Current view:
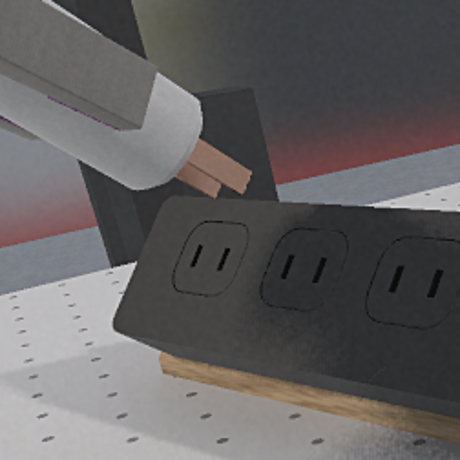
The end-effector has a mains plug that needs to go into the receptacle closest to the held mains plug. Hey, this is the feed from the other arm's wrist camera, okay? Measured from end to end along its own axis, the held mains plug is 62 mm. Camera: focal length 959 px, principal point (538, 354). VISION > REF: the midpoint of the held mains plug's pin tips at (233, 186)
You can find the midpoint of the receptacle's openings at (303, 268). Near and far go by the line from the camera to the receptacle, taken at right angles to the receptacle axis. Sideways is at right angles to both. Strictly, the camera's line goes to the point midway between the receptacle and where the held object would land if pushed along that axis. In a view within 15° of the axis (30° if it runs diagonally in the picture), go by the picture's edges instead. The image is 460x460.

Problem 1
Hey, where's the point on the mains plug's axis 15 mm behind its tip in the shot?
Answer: (180, 154)
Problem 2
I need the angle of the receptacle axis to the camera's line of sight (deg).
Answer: 52.1
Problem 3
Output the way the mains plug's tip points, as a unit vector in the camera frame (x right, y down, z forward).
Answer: [0.60, 0.39, 0.70]
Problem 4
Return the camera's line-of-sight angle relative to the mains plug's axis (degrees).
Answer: 65.7
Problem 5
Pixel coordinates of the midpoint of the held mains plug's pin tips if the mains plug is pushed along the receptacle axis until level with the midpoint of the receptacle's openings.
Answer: (304, 231)
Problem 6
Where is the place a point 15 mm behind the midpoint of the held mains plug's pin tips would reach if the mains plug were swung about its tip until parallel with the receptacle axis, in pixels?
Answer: (184, 155)
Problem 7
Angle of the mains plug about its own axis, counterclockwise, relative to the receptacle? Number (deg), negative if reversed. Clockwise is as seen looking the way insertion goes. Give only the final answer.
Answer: +2.6
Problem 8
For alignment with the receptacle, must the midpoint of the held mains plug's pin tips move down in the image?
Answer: Yes
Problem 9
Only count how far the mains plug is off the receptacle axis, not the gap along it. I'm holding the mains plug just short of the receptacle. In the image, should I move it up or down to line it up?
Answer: down
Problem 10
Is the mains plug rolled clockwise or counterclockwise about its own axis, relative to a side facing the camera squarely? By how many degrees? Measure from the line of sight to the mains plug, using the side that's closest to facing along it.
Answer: 20.4° counterclockwise
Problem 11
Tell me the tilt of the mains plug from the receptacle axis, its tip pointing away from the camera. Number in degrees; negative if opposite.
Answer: -7.9
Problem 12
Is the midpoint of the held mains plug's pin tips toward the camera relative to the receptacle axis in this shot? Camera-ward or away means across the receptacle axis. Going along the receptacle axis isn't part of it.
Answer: No
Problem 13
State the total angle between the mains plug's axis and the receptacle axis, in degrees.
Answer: 8.0
